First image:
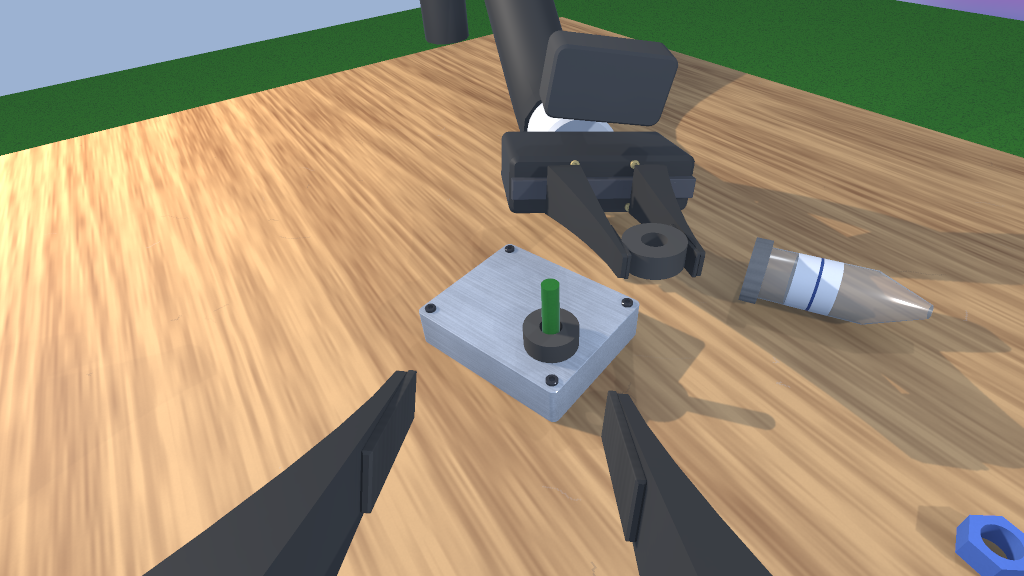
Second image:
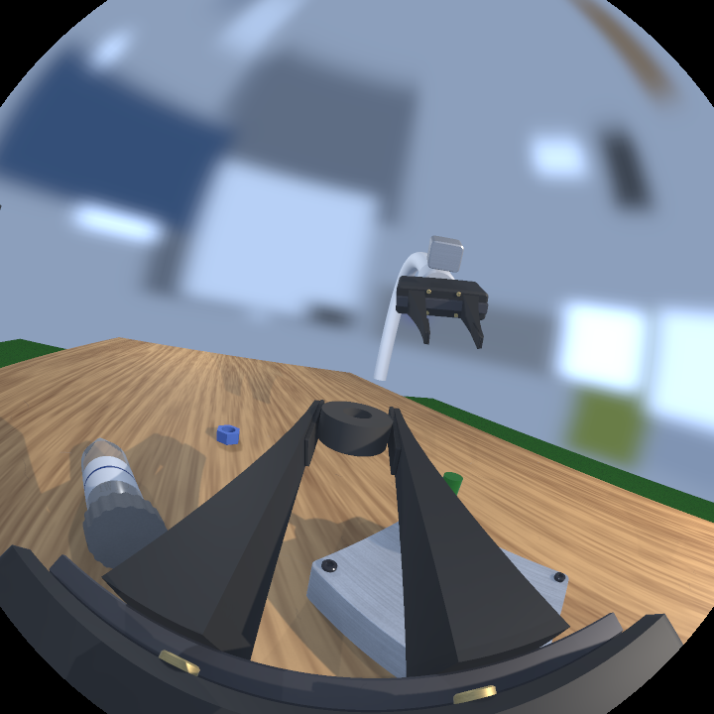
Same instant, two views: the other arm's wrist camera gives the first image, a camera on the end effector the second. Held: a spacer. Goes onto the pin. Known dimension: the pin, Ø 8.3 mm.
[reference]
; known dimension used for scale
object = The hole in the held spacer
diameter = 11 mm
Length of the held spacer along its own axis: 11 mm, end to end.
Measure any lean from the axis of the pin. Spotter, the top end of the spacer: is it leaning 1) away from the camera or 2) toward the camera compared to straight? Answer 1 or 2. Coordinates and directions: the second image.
2

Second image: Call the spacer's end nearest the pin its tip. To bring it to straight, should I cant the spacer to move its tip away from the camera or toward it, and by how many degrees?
Tip toward the camera, 3°

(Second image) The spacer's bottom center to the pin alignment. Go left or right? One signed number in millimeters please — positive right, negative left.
43

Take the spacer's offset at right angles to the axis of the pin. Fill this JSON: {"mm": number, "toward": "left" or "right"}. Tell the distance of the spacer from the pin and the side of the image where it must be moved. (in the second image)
{"mm": 43, "toward": "right"}

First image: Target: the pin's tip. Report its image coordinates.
(550, 284)

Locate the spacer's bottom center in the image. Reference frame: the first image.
(651, 261)

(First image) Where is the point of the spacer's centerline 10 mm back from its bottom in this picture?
(654, 242)

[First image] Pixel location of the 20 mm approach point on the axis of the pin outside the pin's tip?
(549, 247)

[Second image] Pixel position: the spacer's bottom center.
(351, 440)

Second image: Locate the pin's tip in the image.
(453, 476)

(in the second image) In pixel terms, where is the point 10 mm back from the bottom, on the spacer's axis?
(357, 416)

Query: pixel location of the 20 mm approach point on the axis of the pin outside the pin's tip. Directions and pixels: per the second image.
(467, 431)

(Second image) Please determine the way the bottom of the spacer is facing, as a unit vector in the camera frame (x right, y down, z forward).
[-0.20, 0.97, 0.11]

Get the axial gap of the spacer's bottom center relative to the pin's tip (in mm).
9 mm

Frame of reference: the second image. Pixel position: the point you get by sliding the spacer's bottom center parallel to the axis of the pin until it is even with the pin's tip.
(347, 459)

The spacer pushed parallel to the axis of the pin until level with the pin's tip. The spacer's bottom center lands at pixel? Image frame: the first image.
(649, 277)
